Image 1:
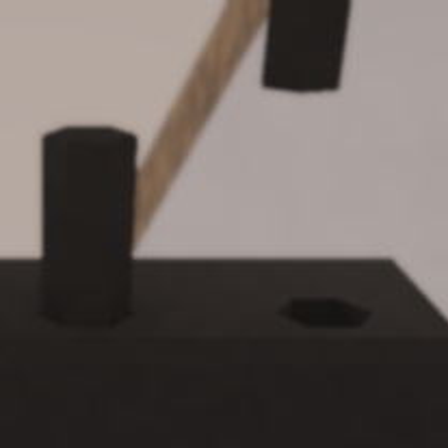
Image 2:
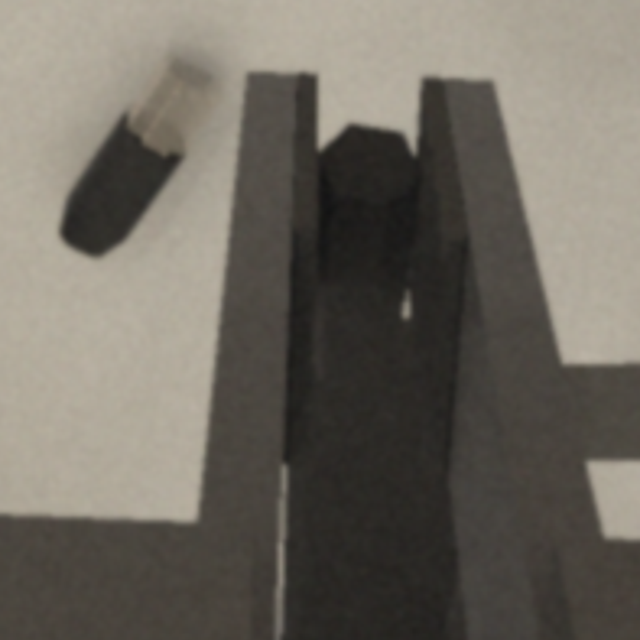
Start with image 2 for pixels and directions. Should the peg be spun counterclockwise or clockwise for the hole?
Clockwise
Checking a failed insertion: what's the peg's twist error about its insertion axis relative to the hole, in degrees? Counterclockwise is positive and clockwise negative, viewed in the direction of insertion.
20°
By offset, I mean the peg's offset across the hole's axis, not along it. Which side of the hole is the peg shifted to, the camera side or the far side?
The camera side, 4 mm.
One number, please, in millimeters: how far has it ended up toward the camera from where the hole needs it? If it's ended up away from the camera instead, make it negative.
+4 mm
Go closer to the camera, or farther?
Farther.
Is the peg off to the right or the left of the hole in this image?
The left
